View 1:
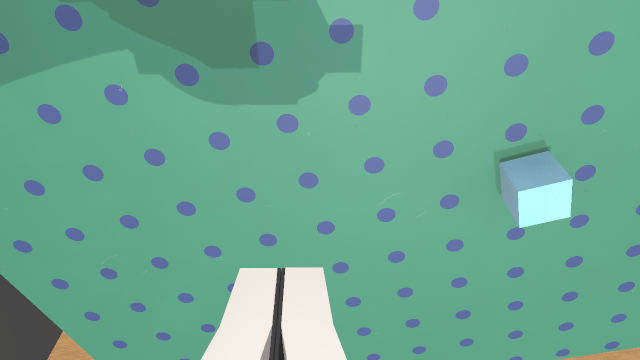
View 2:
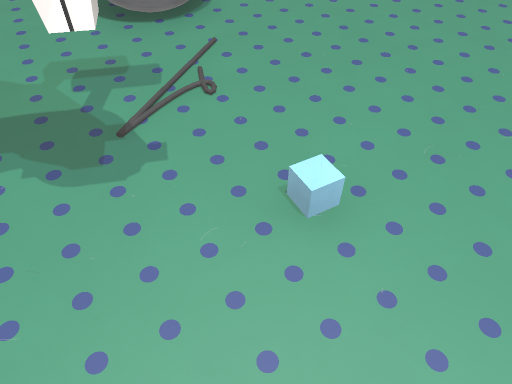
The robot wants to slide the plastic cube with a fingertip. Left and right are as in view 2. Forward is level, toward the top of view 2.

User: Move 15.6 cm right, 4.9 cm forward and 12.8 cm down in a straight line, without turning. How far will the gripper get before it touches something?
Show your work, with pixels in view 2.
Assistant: Path of the gripper's tip: (74, 21) to (339, 156)
Height above the table: 11.0 cm to -1.8 cm
After 17.9 cm, a finger hits the table at (313, 135).
Answer: About 17.9 cm
